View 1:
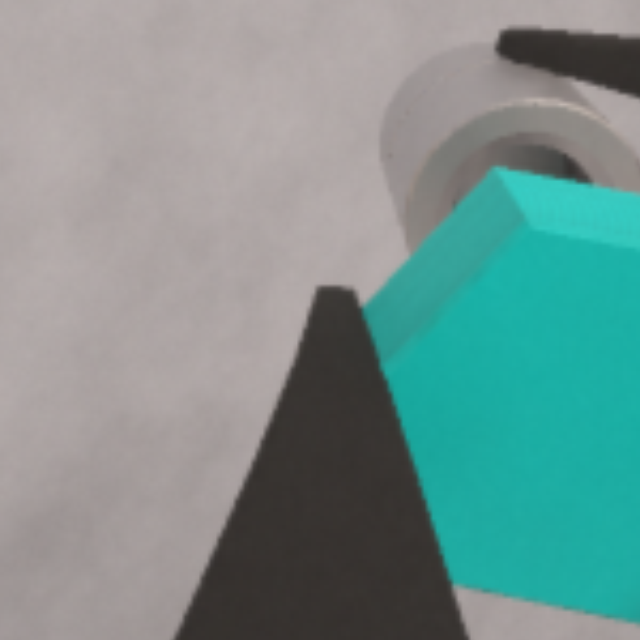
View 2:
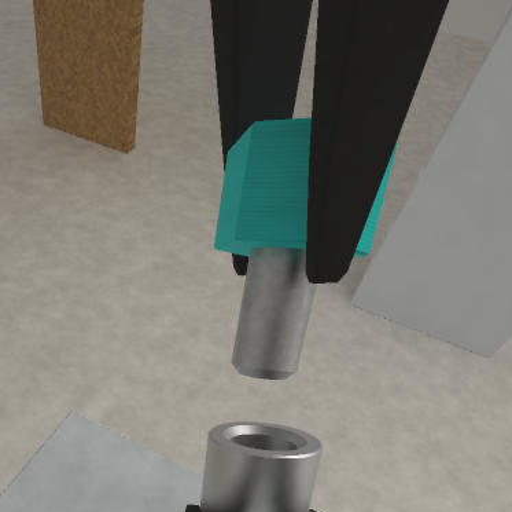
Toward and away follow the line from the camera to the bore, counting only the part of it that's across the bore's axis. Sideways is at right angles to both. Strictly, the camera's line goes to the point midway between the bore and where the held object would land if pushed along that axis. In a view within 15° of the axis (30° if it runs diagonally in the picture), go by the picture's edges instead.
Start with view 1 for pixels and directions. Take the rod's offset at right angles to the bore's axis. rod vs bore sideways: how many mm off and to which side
4 mm, left

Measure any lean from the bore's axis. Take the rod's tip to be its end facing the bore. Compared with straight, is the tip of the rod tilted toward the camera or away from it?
The tip is tilted 5° away from the camera.

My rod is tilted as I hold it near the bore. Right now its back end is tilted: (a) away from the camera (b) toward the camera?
b
